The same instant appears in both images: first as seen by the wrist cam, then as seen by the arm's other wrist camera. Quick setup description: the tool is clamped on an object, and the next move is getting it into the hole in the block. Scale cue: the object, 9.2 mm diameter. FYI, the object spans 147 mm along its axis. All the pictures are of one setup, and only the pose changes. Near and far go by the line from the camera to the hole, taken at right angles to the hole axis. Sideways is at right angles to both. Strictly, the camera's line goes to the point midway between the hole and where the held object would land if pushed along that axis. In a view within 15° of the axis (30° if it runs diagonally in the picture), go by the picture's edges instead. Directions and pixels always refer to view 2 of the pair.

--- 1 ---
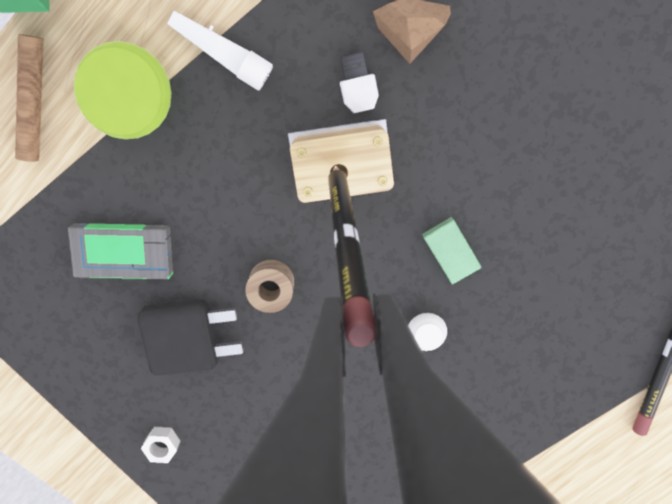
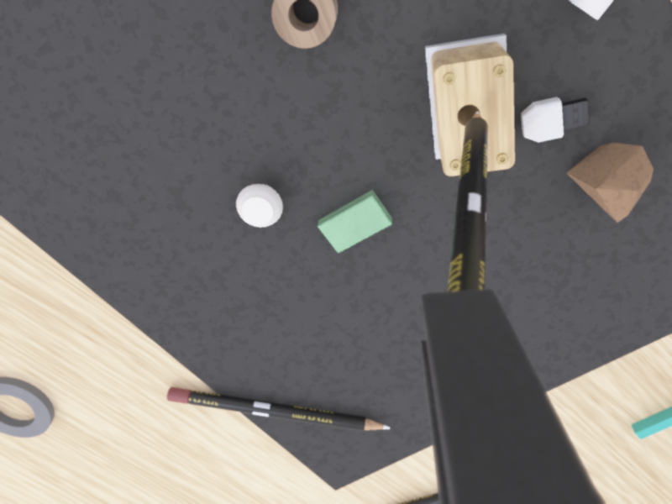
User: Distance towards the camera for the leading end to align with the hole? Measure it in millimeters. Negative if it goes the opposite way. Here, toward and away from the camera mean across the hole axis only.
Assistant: 0
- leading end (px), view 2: [477, 112]

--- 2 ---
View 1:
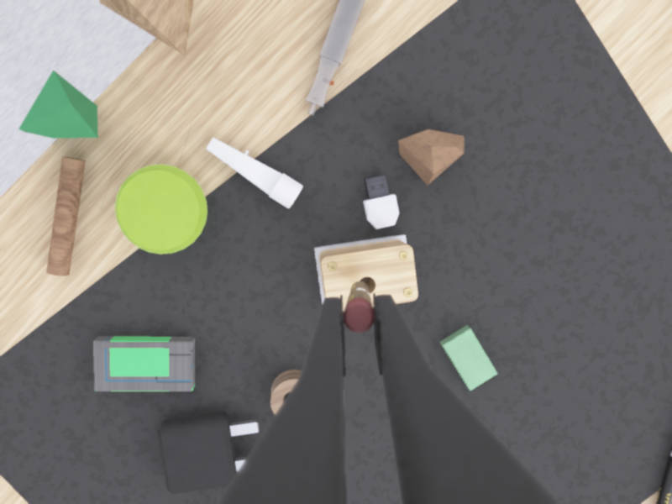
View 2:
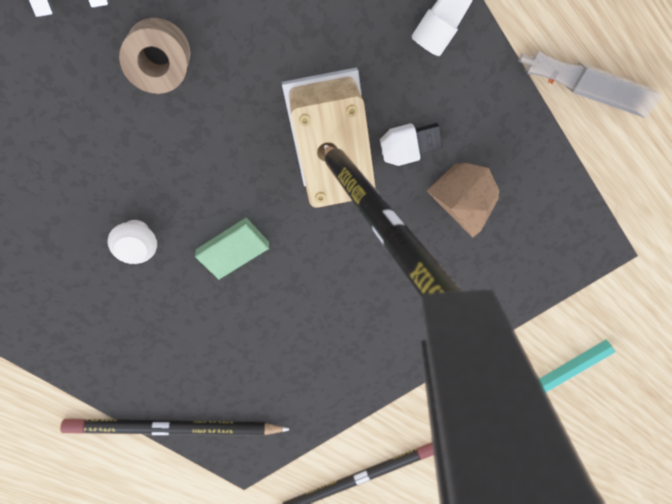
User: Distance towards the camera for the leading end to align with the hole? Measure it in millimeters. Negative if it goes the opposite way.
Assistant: -4
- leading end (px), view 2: [325, 146]

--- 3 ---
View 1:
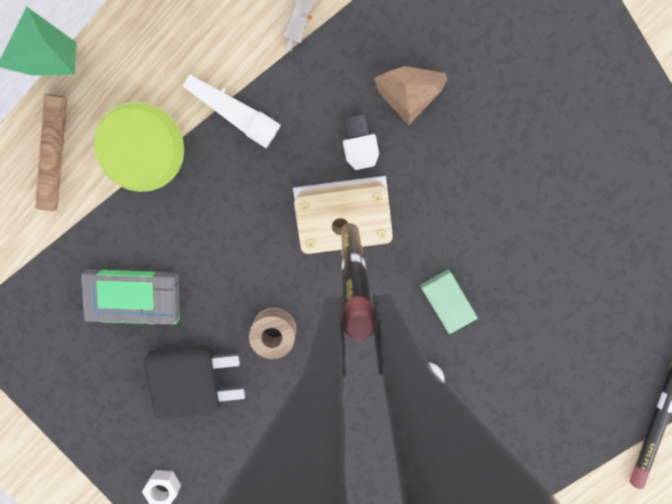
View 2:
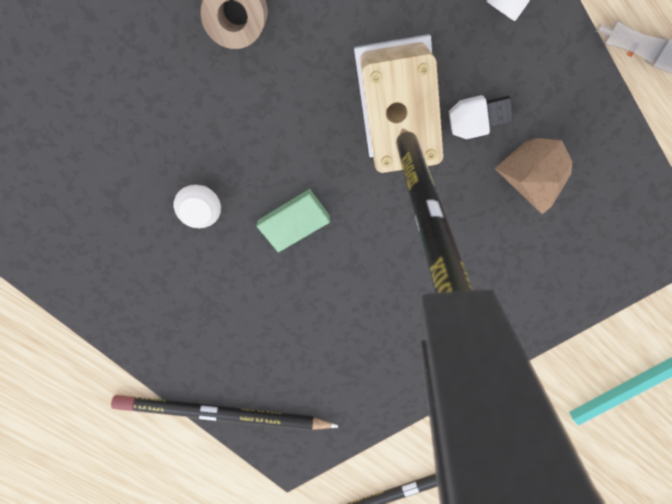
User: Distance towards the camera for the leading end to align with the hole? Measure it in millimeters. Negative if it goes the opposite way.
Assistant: 5
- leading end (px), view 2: [402, 128]

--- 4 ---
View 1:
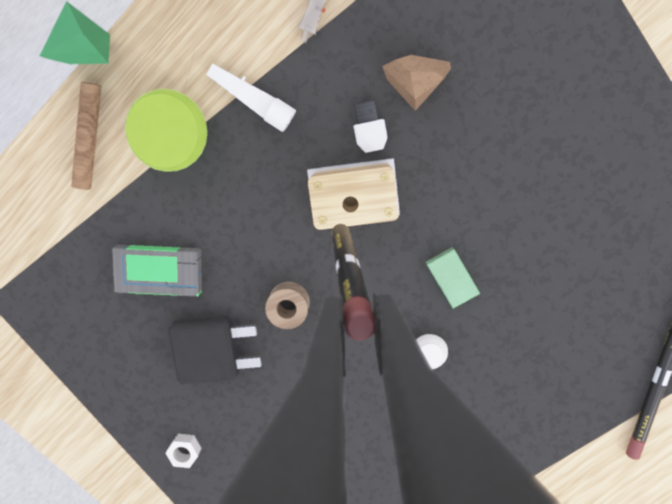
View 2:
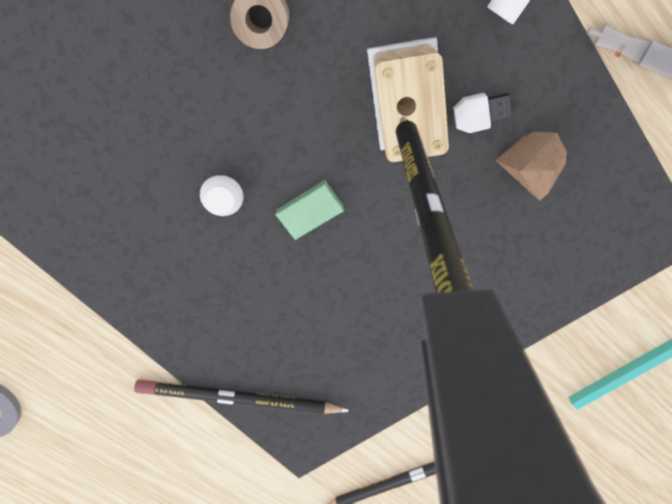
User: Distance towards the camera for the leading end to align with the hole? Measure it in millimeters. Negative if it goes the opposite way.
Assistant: -7
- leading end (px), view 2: [402, 116]

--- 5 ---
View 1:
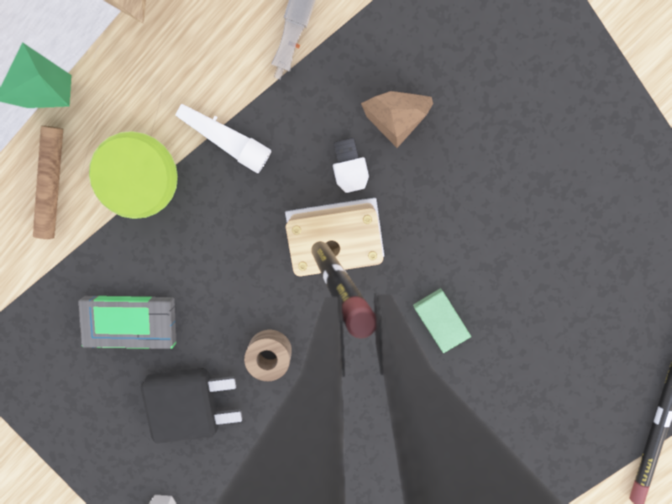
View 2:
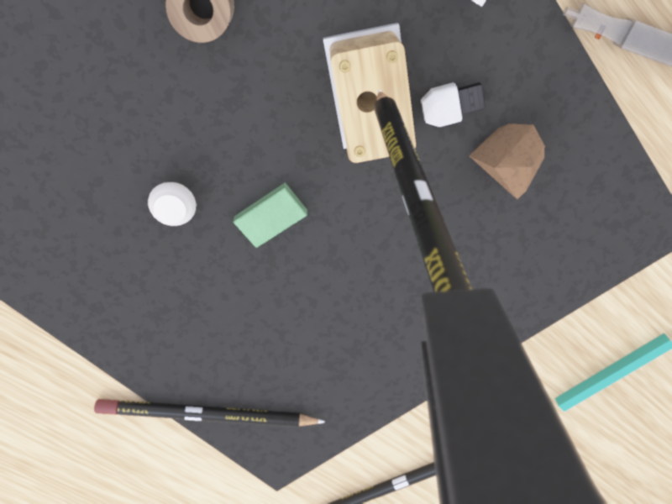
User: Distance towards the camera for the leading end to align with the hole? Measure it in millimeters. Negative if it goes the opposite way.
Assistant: -6
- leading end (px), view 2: [379, 90]
